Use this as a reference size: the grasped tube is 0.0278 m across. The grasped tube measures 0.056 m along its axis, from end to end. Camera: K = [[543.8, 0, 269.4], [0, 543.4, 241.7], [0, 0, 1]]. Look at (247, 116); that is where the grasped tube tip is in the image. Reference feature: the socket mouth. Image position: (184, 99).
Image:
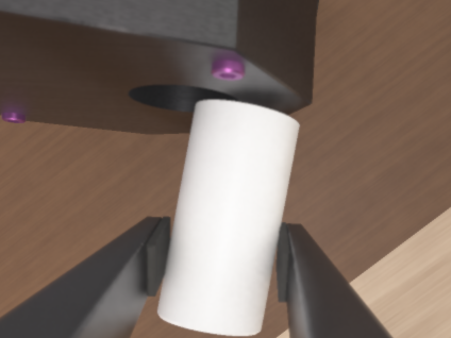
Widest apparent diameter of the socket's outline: 112 px
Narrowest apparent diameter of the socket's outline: 26 px
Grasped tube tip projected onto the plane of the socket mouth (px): (248, 108)
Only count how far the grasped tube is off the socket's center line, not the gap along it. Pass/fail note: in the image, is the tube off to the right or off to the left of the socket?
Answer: Off to the right
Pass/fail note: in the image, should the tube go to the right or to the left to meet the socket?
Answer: To the left
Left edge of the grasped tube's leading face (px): (195, 105)
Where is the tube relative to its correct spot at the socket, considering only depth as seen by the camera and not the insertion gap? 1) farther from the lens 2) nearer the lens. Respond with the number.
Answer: 1
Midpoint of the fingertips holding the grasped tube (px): (224, 241)
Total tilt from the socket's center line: 8 degrees
